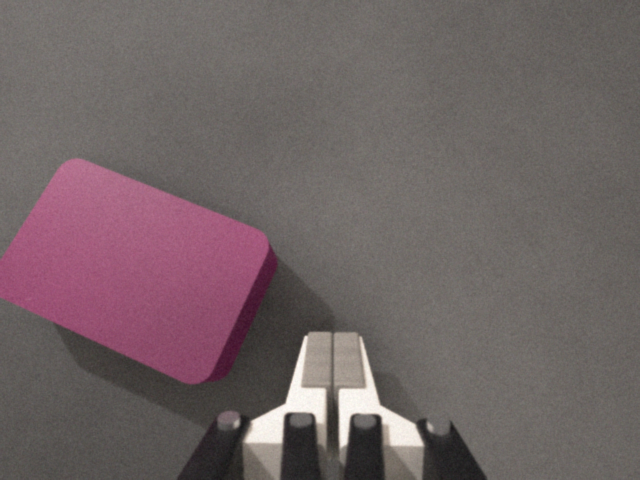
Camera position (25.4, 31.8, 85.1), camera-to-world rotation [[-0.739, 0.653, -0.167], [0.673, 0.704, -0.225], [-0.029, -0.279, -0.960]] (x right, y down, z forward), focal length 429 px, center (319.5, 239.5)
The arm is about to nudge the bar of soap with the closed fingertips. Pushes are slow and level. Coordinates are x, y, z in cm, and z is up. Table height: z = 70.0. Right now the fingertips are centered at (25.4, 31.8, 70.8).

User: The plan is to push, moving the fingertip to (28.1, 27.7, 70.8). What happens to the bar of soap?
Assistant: It slides, and turns clockwise by about 10° (seen from above).

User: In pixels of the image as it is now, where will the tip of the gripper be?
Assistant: (190, 326)

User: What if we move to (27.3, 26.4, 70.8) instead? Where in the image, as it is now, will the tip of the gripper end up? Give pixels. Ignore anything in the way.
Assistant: (185, 281)

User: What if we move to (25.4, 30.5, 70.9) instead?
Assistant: (305, 332)

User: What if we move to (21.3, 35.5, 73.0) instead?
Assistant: (541, 363)
